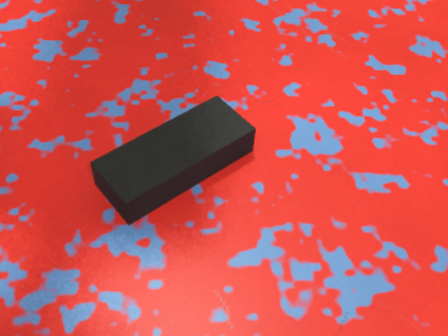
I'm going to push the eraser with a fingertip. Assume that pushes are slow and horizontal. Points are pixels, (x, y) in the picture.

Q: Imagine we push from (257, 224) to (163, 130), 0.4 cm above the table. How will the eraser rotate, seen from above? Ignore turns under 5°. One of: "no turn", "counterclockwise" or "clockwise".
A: counterclockwise
